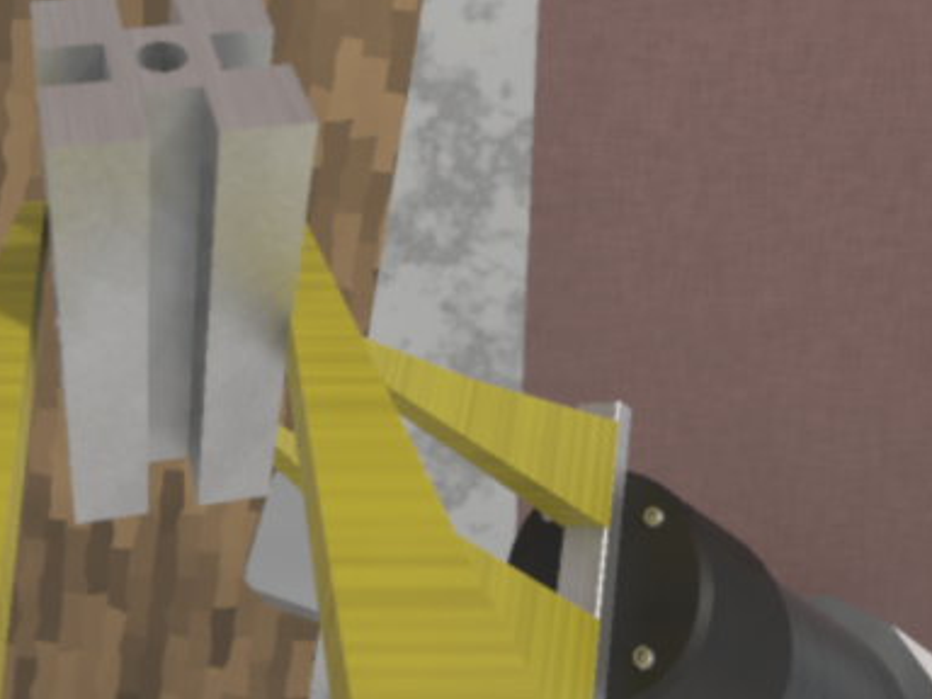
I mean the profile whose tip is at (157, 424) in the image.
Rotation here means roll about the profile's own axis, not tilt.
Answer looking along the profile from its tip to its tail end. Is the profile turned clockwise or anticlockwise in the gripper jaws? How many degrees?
Clockwise, 8.8 degrees

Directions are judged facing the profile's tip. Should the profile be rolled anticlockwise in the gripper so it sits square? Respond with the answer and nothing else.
Yes

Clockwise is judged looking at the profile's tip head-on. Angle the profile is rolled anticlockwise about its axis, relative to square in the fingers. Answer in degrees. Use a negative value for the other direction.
-8.8

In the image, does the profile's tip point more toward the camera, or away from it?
Away
